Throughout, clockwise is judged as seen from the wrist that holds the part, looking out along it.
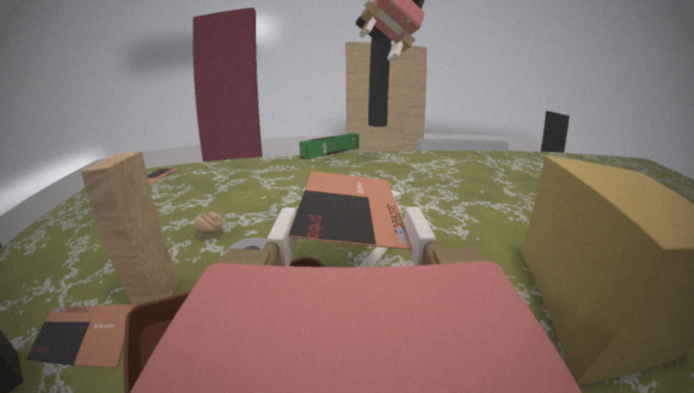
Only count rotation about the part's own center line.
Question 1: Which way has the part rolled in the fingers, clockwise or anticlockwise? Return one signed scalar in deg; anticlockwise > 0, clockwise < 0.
-7
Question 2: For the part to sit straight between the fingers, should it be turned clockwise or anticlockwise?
anticlockwise
